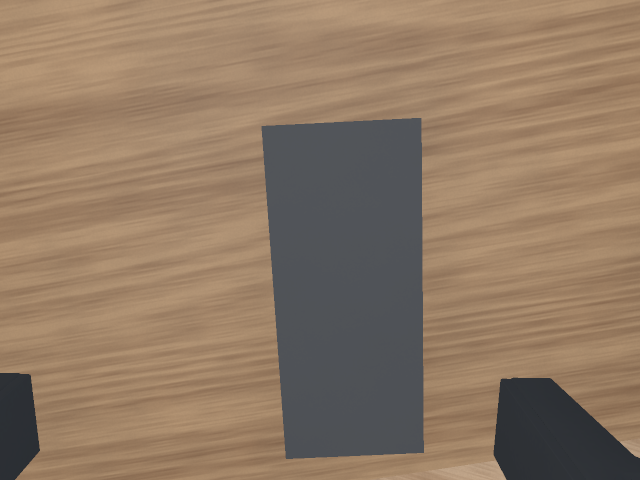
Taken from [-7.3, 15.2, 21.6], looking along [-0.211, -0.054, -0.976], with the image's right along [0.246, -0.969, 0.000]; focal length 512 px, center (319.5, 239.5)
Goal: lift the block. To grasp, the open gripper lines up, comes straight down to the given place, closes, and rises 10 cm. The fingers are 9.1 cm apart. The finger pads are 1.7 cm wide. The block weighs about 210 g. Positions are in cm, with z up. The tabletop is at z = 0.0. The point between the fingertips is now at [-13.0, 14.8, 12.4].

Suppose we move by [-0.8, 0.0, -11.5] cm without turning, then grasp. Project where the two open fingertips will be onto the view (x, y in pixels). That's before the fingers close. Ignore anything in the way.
[181, 279] and [397, 281]

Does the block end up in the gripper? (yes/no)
no

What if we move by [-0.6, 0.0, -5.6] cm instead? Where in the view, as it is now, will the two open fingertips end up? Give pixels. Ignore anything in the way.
[132, 330] and [428, 333]

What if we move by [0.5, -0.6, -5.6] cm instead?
[156, 303] and [457, 305]
